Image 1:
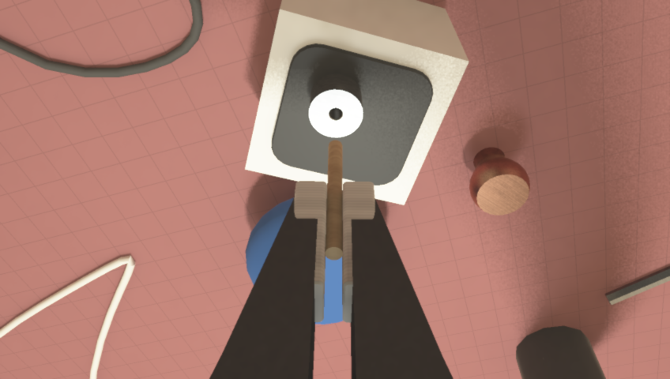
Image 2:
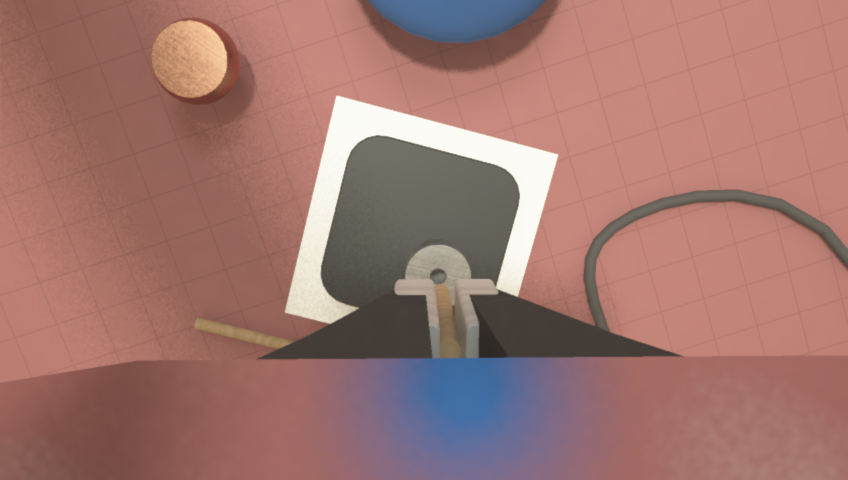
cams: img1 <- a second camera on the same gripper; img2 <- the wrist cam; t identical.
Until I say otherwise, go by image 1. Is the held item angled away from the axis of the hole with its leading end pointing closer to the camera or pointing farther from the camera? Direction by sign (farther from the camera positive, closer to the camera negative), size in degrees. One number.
0
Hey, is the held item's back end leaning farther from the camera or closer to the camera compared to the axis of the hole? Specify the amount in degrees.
0°
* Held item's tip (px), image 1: (335, 145)
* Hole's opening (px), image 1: (335, 114)
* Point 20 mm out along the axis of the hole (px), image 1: (335, 144)
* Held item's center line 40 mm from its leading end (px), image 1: (334, 227)
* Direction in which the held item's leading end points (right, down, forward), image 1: [0.00, -0.60, 0.80]
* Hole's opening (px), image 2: (438, 277)
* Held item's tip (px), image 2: (440, 292)
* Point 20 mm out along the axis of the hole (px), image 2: (440, 291)
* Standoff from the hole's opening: 20.6 mm
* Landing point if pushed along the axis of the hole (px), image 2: (438, 277)
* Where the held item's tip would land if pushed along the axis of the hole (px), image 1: (335, 114)
